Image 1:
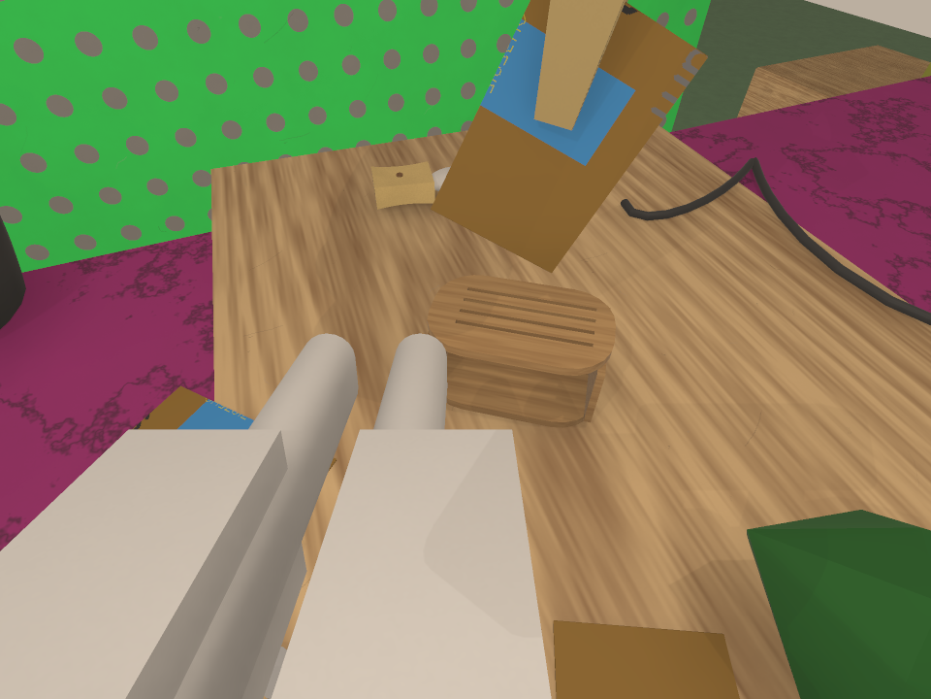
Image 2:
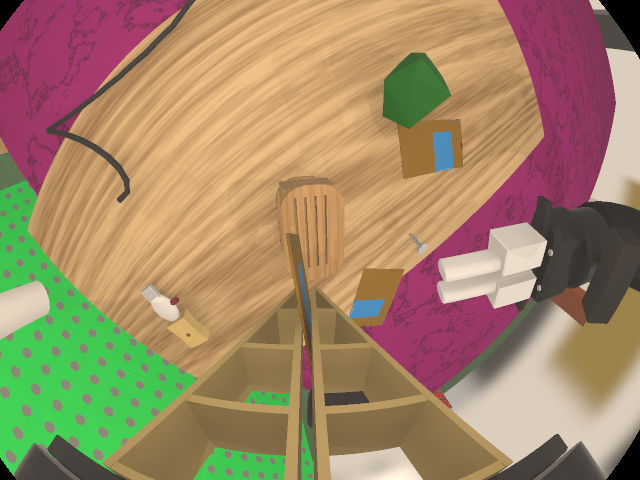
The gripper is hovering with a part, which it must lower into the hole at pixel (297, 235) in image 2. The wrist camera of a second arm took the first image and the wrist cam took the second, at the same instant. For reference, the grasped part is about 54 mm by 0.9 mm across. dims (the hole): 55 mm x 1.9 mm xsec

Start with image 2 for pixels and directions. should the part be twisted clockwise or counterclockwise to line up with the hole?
clockwise

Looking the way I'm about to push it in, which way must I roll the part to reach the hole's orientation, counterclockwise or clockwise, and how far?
Clockwise, 4°.

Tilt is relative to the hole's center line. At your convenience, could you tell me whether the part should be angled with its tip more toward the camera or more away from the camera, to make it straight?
Toward

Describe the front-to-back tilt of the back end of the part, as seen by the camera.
Leaning toward the camera

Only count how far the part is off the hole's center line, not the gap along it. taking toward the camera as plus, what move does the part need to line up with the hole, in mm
+17 mm

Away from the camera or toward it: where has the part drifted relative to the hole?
Away from it

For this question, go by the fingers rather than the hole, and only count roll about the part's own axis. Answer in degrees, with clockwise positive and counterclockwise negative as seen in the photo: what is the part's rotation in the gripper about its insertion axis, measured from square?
-10°

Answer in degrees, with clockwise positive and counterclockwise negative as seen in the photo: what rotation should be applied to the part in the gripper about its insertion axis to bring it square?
+10°

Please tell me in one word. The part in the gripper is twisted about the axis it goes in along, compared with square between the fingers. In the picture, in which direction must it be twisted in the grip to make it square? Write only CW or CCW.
CW

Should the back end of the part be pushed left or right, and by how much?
Right, 3°

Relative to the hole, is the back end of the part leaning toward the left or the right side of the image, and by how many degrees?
Toward the left side, 3 degrees

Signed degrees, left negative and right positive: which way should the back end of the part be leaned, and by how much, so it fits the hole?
+3°
